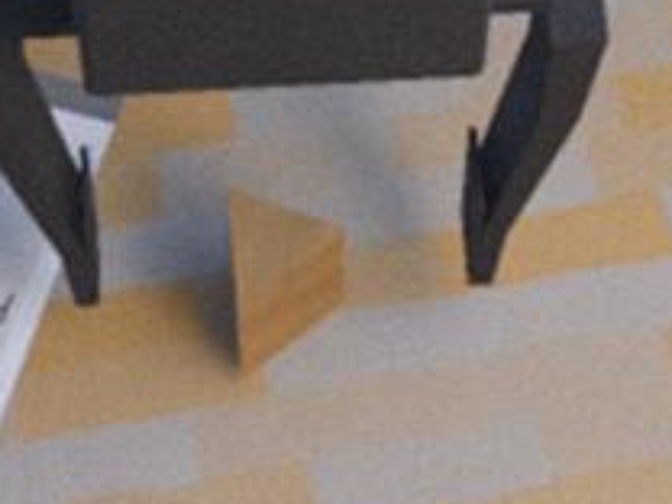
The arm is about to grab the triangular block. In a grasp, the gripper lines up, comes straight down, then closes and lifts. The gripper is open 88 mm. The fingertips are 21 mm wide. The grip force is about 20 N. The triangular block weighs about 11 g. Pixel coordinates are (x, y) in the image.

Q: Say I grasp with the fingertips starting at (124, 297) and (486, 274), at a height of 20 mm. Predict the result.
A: It's held firmly, and lifts cleanly.
